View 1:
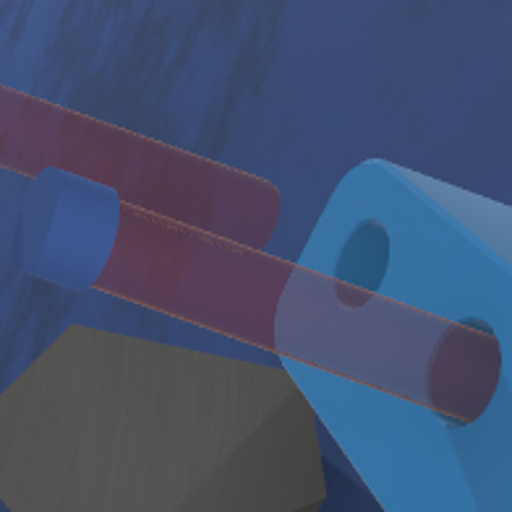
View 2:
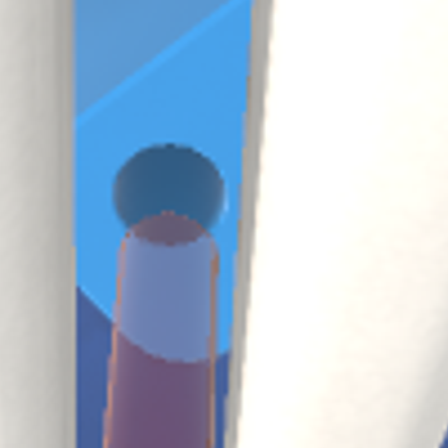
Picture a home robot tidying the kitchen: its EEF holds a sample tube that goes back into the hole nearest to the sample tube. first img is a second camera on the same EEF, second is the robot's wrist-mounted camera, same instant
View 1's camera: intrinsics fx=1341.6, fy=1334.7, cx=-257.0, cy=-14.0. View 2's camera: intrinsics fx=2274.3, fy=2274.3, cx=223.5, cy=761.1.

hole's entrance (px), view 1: (359, 264)
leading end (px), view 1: (262, 219)
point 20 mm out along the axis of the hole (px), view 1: (229, 216)
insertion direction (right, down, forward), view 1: [0.94, 0.34, 0.05]
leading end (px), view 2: (169, 252)
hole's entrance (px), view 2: (170, 197)
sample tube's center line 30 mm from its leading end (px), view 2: (160, 417)
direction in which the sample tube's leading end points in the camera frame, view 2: [0.01, -0.70, 0.71]
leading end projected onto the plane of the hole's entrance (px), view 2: (170, 180)
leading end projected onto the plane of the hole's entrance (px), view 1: (369, 258)
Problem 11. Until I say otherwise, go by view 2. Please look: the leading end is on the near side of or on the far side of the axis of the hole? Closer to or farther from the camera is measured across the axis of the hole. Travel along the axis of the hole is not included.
near side
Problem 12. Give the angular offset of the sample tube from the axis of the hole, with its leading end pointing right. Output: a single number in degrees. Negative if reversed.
1
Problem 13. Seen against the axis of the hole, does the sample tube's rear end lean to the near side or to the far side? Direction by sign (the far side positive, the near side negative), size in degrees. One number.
2
